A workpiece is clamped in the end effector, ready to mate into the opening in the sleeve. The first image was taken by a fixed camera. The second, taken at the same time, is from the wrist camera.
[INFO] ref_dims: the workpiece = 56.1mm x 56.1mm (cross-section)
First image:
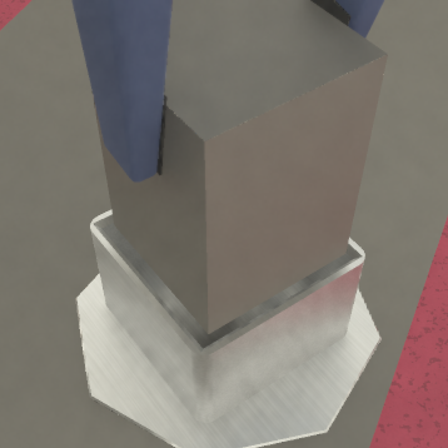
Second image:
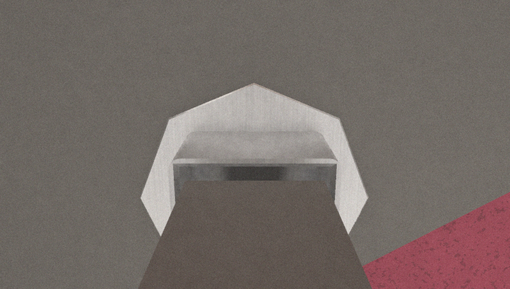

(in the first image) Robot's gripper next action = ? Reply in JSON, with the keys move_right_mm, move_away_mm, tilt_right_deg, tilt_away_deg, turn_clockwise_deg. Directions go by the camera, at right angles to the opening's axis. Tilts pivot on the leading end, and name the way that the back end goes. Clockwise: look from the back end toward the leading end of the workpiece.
{"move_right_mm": -1.0, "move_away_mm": 1.3, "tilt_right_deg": 0, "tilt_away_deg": 0, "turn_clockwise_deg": 0}
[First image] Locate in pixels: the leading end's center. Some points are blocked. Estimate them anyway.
(228, 239)
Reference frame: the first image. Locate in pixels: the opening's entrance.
(225, 239)
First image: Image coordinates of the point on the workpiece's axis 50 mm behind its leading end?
(230, 121)
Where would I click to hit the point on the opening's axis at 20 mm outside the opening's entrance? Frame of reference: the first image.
(225, 197)
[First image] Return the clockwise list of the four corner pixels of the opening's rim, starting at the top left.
(100, 224), (243, 153), (354, 255), (203, 345)
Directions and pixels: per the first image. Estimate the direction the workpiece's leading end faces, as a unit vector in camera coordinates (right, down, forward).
[0.00, 0.60, 0.80]
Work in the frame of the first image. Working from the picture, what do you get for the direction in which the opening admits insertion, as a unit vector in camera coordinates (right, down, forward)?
[0.00, 0.60, 0.80]
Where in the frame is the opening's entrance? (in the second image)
(254, 237)
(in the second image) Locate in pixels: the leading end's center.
(254, 242)
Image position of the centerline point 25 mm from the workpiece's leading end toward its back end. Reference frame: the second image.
(254, 277)
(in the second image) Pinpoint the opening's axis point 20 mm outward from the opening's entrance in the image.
(254, 263)
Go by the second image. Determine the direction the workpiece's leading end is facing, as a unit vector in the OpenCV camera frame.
[0.00, -0.28, 0.96]
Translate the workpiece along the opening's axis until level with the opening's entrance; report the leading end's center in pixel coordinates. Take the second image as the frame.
(254, 240)
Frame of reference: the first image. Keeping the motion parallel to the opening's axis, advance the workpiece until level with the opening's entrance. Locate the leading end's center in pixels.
(228, 242)
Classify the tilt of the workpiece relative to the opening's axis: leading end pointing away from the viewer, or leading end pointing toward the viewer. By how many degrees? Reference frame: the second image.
0.0°
